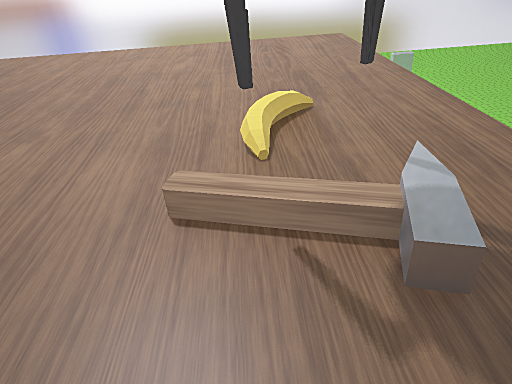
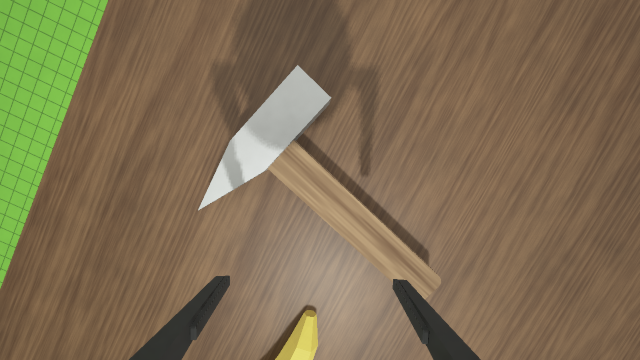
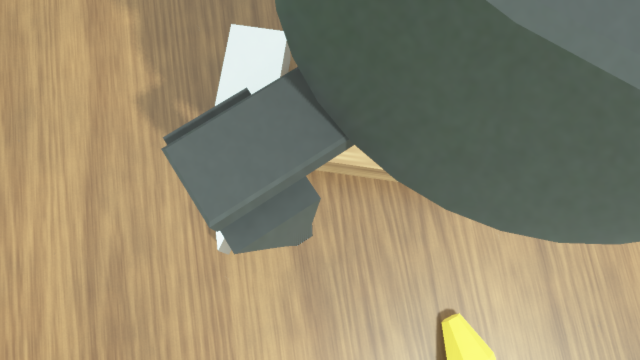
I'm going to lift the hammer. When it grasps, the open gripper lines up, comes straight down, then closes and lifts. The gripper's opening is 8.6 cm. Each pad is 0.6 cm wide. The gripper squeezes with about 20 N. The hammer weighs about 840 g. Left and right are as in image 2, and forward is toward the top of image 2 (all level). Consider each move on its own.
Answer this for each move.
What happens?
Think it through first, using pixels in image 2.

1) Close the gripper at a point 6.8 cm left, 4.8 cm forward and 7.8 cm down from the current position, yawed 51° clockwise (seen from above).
Open fingertips: (190, 131) and (260, 218)
Their height above the table: 1.3 cm
Way in: clear.
The fingers overlap it by 1.9 cm from their tips.
Width at the pads: 1.6 cm
Once gripped, the pads press on it about 15° from head-on.
Weight: about 840 g
Center of mass: (277, 142), 4.8 cm horizontally from the middle of where it's gripped
That's more twist than the pads can resist.
Answer: It swings in the fingers, since they grip too far from its center of mass.

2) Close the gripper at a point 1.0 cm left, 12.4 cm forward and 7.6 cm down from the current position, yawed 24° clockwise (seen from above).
Open fingertips: (245, 48) and (350, 100)
Their height above the table: 1.5 cm
Way in: clear.
The fingers overlap it by 1.7 cm from their tips.
They meet a corner or a slope.
That's too steep for friction to hold.
Answer: It slips out as the fingers close.
